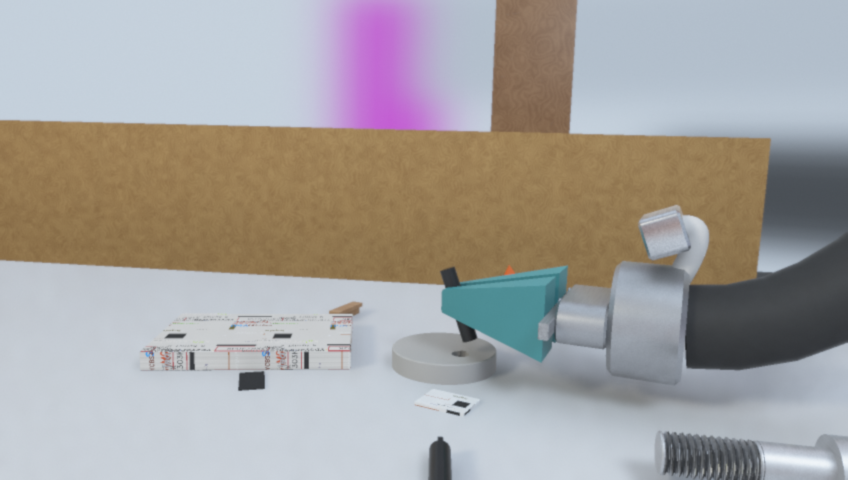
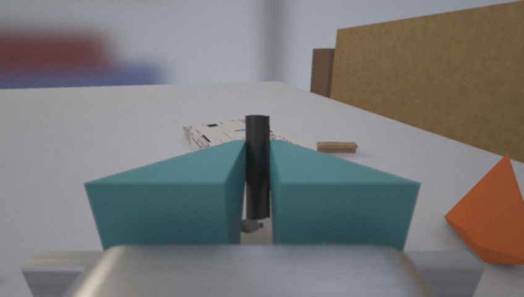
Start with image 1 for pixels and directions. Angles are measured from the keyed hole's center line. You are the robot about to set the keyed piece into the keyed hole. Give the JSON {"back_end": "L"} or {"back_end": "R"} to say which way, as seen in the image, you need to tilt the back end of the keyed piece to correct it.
{"back_end": "R"}

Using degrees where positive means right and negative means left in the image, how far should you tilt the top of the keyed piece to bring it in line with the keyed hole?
20°

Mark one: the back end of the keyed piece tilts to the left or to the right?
left

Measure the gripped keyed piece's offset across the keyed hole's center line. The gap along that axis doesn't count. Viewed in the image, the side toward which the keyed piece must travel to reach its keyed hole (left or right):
Left

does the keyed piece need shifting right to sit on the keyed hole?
no

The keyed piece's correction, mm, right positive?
-6.3 mm

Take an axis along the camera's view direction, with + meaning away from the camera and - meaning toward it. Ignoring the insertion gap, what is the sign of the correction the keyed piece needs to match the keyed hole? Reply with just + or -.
-

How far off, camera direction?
2.5 mm too far from the camera.

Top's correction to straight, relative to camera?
6° toward the camera.

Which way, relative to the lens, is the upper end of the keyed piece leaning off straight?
Away from the lens

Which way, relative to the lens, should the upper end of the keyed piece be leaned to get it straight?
Toward the lens
